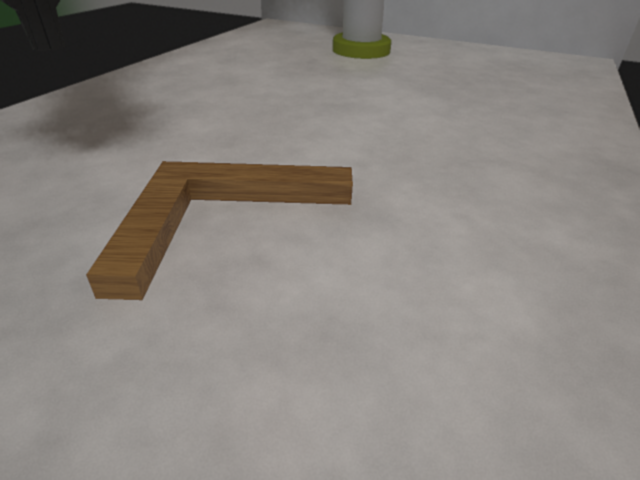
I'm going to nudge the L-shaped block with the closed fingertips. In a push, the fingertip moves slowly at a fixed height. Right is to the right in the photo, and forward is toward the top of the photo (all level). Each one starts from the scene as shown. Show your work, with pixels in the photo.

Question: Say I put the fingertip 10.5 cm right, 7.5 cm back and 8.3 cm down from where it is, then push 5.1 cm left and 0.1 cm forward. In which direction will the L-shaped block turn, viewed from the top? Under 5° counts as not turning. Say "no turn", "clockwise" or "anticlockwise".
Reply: Center of mass: (214, 200)
Path: (199, 217) to (120, 215)
Looking along the push, its line passes 2.5 cm left of the center of mass.
Pushing on the left turns it clockwise.
Answer: clockwise

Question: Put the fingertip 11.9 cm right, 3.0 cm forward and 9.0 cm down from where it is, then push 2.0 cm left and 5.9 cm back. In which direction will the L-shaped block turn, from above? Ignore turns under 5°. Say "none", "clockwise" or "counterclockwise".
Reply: Center of mass: (214, 200)
Path: (243, 155) to (205, 190)
Looking along the push, its line passes 1.8 cm right of the center of mass.
Pushing on the right turns it counterclockwise.
Answer: counterclockwise

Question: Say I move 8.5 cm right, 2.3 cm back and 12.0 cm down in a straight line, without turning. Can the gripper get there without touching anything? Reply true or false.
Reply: Path of the gripper's tip: (49, 48) to (195, 218)
Height above the table: 9.4 cm to -2.5 cm
After 9.7 cm, a finger hits the L-shaped block at (161, 162).
Answer: false

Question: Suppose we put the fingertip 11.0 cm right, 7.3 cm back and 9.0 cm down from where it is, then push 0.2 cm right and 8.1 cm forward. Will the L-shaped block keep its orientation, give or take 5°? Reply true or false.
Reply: Center of mass: (214, 200)
Path: (208, 225) to (230, 168)
The line of the push goes through the center of mass.
That leaves almost no lever to turn it.
Answer: true

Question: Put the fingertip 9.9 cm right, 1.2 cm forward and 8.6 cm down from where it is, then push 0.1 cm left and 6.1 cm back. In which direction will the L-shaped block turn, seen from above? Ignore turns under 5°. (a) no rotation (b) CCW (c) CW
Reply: Center of mass: (214, 200)
Path: (215, 159) to (196, 199)
Looking along the push, its line passes 1.3 cm right of the center of mass.
Pushing on the right turns it counterclockwise.
Answer: b

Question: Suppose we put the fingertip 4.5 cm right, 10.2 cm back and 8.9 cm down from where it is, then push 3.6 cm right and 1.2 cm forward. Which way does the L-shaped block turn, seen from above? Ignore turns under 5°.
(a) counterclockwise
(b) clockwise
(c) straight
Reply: Center of mass: (214, 200)
Path: (91, 247) to (156, 237)
Looking along the push, its line passes 2.8 cm right of the center of mass.
Pushing on the right turns it counterclockwise.
Answer: a
